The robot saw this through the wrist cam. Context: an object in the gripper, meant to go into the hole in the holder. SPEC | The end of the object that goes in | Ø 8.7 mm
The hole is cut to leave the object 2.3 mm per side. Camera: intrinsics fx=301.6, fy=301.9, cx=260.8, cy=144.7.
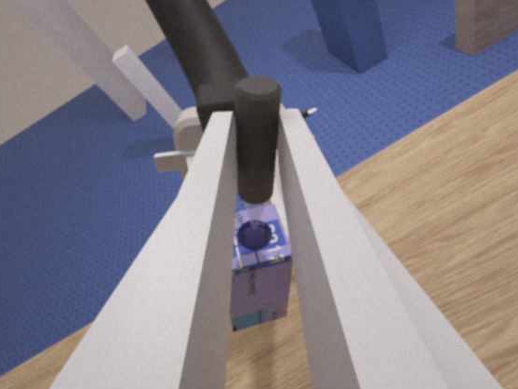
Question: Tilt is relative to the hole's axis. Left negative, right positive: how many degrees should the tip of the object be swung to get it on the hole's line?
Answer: 2°
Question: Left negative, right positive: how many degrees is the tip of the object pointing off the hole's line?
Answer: -2°
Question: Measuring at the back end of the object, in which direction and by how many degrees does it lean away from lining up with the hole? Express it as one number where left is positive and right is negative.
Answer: -2°
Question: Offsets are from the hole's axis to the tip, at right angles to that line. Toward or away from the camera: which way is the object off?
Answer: Toward the camera
